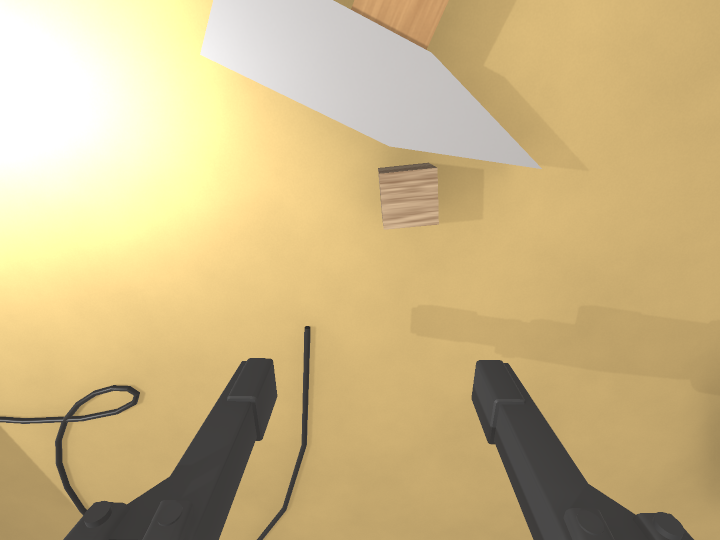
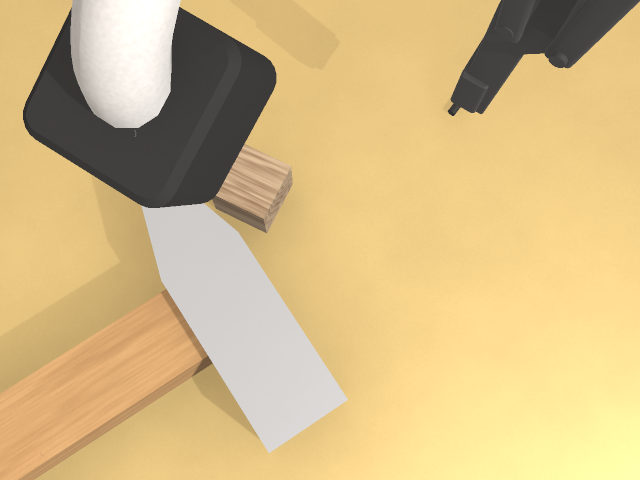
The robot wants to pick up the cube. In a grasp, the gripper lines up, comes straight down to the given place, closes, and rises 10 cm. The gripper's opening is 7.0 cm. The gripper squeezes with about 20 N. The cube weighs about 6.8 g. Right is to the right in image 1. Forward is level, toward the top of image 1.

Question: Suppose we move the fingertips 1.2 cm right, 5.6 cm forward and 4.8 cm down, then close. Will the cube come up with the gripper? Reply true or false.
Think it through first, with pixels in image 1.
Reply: Open fingertips: (319, 196) and (486, 195)
Their height above the table: 1.3 cm
Way in: clear.
The fingers overlap it by 0.9 cm from their tips.
Width at the pads: 2.2 cm
Once gripped, the pads press on it head-on.
Weight: about 6.8 g
Center of mass: (406, 194), 0.0 cm horizontally from the middle of where it's gripped
The pads can hold that.
Answer: true
